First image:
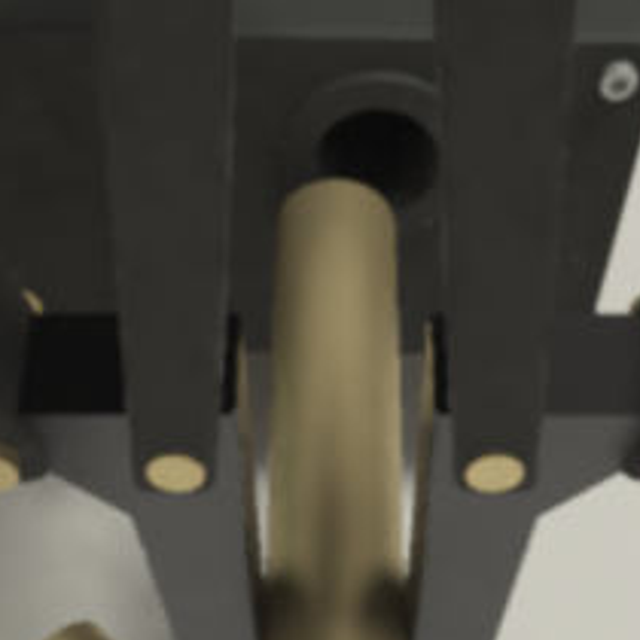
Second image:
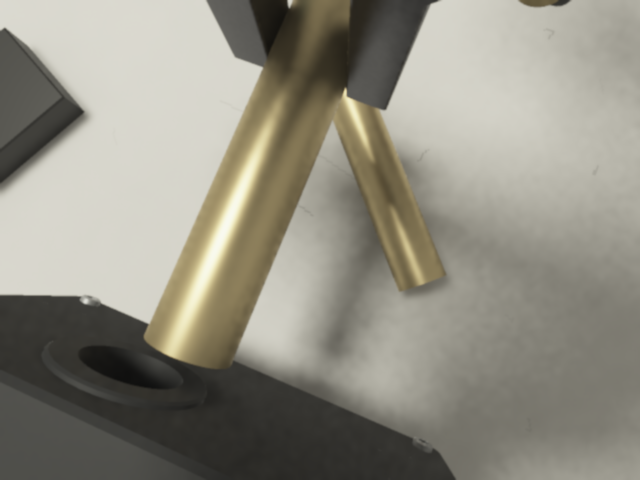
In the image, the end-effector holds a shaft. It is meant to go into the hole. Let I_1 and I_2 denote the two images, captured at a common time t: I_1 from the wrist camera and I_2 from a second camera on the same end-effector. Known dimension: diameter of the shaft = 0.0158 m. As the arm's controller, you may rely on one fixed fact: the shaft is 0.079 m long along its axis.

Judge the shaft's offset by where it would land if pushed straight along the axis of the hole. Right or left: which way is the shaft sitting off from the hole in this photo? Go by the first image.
left

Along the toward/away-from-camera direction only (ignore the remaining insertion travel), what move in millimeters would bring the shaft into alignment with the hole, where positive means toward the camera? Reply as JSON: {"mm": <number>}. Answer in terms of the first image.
{"mm": 7.0}

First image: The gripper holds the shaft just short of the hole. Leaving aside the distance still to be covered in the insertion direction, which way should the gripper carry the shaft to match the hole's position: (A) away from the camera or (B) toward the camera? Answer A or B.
B
